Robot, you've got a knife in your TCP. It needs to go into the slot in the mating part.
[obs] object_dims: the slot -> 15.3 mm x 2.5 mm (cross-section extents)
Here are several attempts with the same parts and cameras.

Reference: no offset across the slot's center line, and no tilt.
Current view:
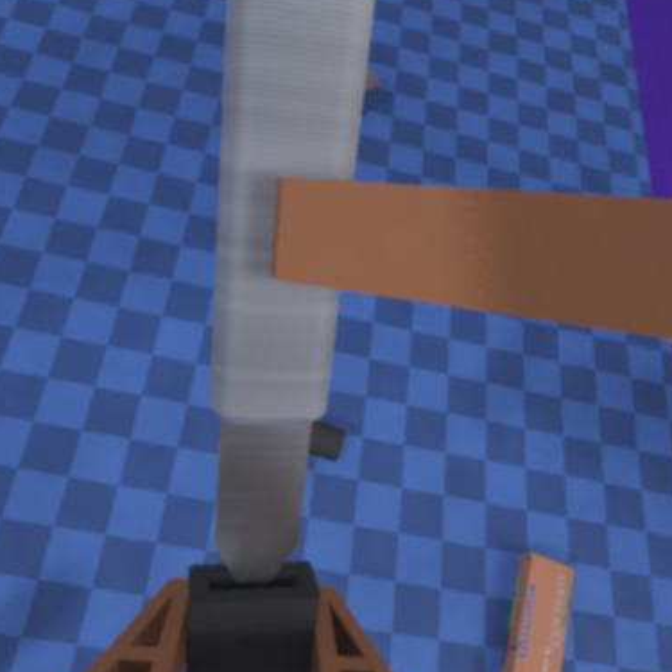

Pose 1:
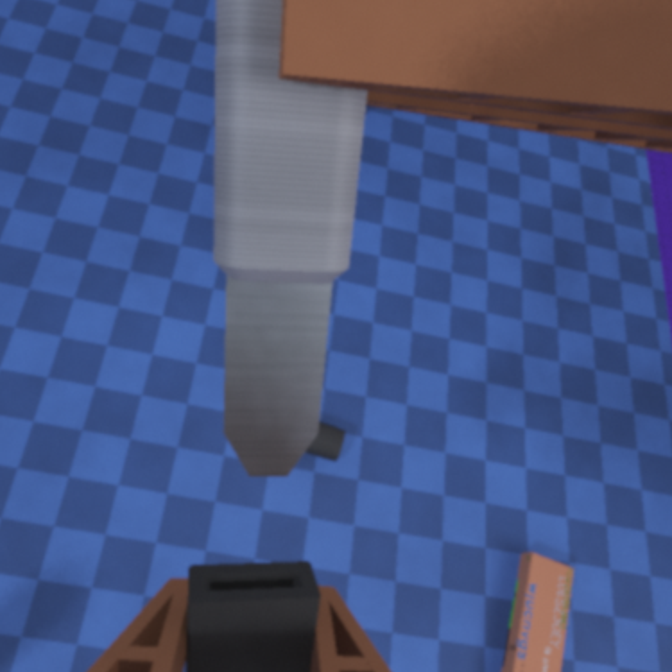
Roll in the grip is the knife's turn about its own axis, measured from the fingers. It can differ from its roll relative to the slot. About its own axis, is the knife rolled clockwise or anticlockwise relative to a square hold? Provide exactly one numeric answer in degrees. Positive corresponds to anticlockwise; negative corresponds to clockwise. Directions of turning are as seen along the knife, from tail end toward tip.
0
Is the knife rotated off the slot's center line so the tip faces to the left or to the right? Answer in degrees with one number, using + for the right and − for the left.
+1
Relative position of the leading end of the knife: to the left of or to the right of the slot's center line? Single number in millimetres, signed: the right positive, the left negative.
+1
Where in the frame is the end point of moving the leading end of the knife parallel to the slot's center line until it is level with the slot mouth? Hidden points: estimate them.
[258, 592]
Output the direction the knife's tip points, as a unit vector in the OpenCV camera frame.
[-0.07, 0.91, 0.40]
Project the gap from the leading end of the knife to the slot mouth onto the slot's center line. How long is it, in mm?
23 mm
